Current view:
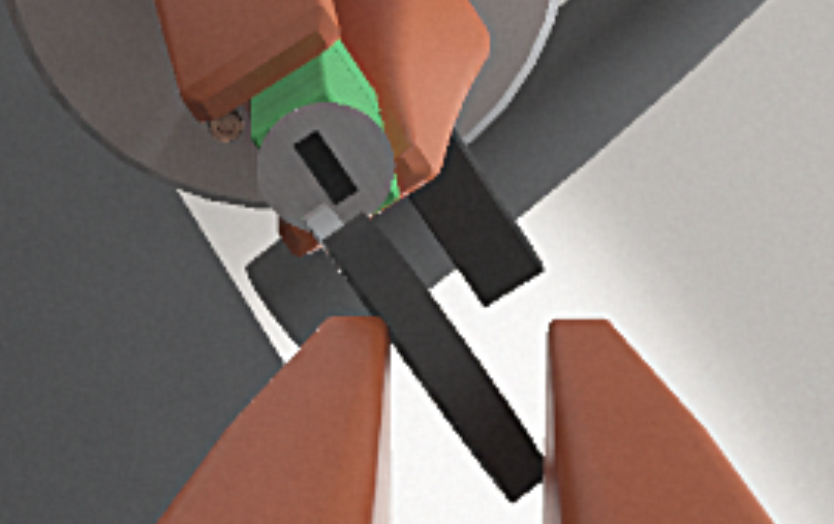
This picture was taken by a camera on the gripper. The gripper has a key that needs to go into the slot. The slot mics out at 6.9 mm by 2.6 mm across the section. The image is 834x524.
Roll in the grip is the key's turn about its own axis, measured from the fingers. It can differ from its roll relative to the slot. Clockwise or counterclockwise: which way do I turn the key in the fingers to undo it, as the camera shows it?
clockwise
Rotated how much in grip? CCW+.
+32.7°
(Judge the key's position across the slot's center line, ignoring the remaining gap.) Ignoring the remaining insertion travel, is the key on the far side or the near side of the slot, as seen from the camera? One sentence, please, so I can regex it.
It is on the near side.
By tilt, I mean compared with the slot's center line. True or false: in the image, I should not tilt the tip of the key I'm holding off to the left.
True
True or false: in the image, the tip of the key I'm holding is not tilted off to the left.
False
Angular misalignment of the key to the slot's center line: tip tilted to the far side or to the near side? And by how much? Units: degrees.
4.5 deg to the far side
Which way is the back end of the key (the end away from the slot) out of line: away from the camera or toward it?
Toward it
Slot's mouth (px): [325, 167]
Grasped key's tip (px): [324, 228]
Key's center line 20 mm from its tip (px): [388, 303]
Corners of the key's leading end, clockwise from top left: [307, 226], [328, 211], [341, 230], [320, 245]
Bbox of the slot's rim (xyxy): [292, 129, 359, 206]
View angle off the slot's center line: 19.0 deg
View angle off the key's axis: 19.4 deg
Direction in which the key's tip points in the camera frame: [-0.29, -0.22, 0.93]
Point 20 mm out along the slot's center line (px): [336, 249]
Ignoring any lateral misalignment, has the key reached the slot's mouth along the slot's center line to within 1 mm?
No
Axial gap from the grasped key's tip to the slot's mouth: 22.3 mm
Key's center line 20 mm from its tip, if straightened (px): [336, 333]
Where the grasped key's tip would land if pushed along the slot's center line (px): [314, 139]
